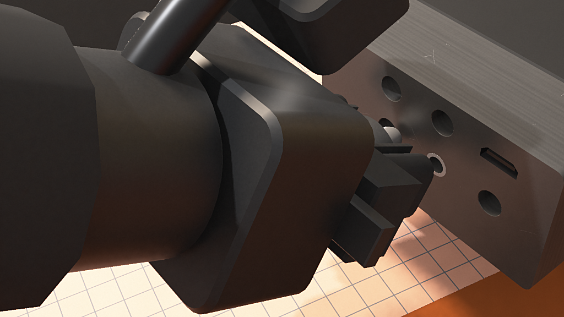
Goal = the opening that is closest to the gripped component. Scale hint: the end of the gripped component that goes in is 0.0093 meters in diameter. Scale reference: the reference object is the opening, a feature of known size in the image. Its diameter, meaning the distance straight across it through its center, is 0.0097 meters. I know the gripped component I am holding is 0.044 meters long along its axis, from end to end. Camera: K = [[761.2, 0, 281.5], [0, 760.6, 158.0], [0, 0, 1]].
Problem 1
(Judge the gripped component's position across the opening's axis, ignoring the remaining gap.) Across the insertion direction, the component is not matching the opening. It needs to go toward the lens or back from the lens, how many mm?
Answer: Back from the lens, 5.7 mm.
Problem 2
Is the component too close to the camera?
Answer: Yes.
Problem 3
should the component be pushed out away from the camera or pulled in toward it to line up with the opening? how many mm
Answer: pushed out away from the camera, 5.7 mm
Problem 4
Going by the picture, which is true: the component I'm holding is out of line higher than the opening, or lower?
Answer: lower
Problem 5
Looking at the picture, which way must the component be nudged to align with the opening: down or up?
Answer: Up
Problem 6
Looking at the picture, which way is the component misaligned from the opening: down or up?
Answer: Down
